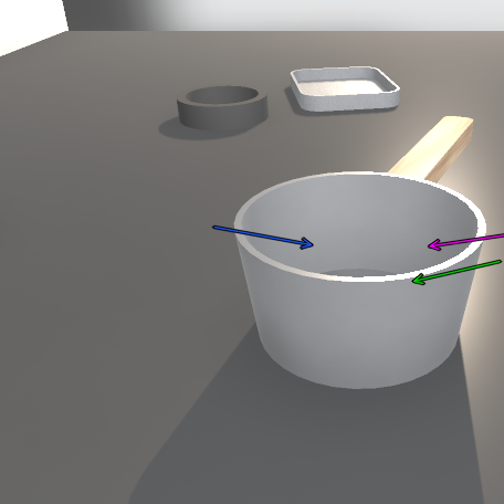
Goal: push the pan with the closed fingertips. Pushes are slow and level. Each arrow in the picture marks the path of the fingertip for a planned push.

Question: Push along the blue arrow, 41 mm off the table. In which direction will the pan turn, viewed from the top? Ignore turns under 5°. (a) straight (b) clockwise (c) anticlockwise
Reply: c
